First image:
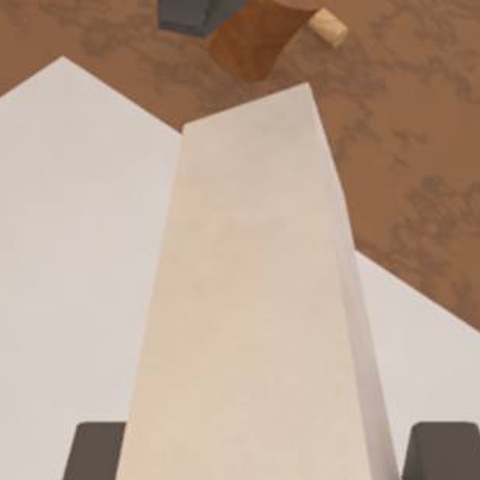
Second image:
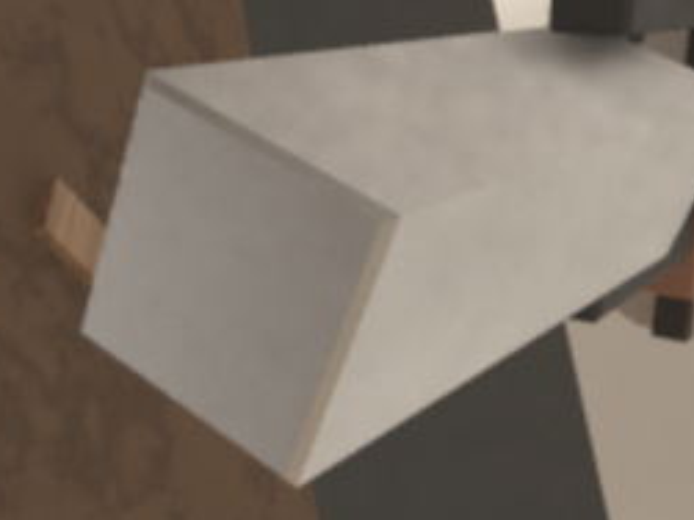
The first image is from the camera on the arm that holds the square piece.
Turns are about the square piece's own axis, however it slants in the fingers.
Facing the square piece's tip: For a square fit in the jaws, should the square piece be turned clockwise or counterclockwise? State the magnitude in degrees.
counterclockwise, 19 degrees
